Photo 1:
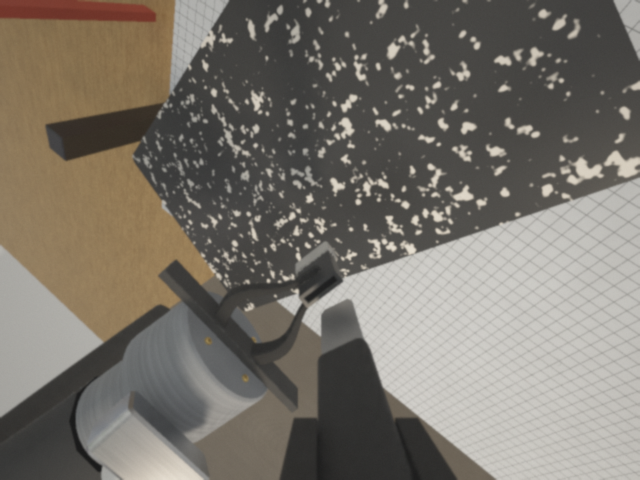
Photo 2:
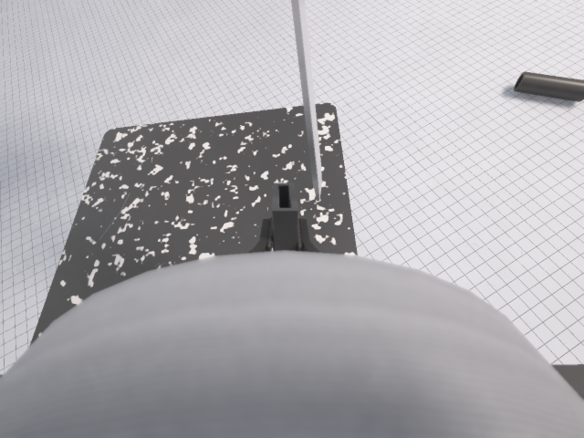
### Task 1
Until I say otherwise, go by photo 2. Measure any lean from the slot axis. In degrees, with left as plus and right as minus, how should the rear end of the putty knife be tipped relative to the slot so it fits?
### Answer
-9.1°
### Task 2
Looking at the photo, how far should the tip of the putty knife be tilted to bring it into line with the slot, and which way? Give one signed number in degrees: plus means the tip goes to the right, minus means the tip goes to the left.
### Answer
-9.1°
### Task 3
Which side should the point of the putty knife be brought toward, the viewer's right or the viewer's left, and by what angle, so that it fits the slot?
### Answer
The viewer's left, 9.1°
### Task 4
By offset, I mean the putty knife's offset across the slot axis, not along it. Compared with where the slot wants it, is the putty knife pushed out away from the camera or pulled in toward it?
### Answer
Pushed out
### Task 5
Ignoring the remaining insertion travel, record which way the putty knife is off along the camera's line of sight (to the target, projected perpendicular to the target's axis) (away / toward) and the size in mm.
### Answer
Away, 2.5 mm
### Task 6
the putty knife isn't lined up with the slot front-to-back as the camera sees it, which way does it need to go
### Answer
forward, toward the camera
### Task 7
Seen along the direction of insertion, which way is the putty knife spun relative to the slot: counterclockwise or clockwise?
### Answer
It's spun clockwise.
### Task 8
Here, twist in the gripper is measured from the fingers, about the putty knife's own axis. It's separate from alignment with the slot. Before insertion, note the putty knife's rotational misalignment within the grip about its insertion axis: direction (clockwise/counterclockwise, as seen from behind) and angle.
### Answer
Counterclockwise, 26.7°
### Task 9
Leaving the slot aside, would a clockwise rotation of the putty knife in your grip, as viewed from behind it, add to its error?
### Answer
No
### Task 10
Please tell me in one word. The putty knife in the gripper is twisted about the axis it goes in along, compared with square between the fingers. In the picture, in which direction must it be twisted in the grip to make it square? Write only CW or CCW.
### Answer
CW
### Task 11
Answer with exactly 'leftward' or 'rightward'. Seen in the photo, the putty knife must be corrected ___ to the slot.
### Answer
leftward
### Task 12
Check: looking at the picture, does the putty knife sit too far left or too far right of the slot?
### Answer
Too far right
